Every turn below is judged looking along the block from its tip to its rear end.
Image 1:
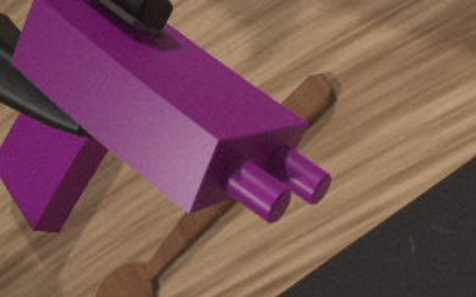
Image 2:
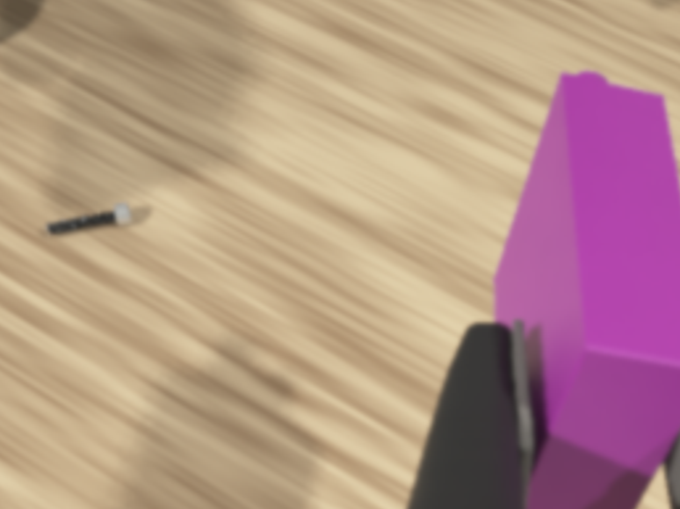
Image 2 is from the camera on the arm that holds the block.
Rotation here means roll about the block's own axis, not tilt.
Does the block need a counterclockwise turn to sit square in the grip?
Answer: no
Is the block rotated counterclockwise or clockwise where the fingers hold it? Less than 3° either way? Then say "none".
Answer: counterclockwise
